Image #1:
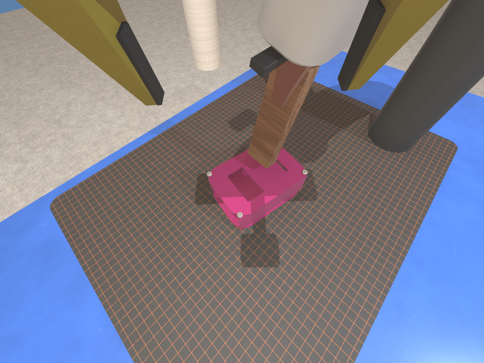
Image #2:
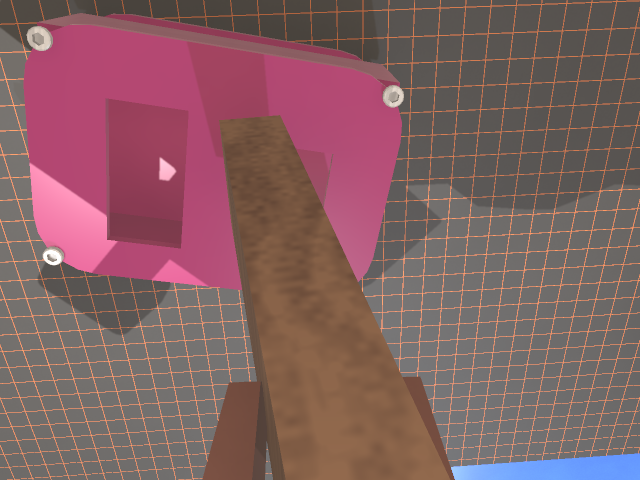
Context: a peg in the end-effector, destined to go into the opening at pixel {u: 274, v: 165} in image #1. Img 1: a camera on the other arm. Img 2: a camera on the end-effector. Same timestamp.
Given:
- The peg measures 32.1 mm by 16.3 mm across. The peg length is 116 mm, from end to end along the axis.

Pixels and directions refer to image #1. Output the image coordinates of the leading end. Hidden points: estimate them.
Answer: (260, 158)

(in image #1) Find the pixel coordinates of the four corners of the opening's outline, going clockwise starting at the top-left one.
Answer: (261, 160), (271, 154), (288, 170), (278, 176)

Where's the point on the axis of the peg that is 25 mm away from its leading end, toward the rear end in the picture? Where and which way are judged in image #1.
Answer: (266, 143)

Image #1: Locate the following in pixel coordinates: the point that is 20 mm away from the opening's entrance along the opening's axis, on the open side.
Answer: (276, 154)

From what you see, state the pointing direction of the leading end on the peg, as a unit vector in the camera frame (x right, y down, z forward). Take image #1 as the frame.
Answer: [-0.17, 0.58, 0.79]

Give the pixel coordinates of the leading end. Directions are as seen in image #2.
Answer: (254, 170)

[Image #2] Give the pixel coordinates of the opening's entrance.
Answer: (298, 199)

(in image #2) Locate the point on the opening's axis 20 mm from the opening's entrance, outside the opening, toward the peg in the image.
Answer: (299, 225)

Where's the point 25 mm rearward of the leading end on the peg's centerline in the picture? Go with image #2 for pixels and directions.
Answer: (265, 213)

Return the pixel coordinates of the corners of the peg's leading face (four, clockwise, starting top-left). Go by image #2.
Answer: (223, 122), (275, 118), (280, 213), (234, 218)

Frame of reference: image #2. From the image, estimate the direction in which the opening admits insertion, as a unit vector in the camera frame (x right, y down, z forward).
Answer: [-0.06, -0.45, 0.89]

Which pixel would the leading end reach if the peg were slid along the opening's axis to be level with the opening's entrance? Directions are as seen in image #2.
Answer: (256, 157)

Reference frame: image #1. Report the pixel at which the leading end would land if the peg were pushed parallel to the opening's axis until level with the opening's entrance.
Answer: (260, 164)

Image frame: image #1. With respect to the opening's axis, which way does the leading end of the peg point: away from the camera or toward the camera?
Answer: toward

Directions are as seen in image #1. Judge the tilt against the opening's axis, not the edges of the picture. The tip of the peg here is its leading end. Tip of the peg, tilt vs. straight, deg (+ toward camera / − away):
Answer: 5°

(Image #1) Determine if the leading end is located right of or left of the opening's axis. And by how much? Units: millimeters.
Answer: left, 18.6 mm

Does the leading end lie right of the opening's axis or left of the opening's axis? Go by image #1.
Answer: left

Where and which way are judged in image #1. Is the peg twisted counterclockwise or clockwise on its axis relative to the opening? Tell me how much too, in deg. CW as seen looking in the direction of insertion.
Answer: counterclockwise, 11°

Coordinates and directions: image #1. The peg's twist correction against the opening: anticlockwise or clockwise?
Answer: The twist correction is clockwise.

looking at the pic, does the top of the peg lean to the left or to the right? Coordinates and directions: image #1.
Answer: right

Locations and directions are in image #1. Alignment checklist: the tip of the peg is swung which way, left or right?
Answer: left
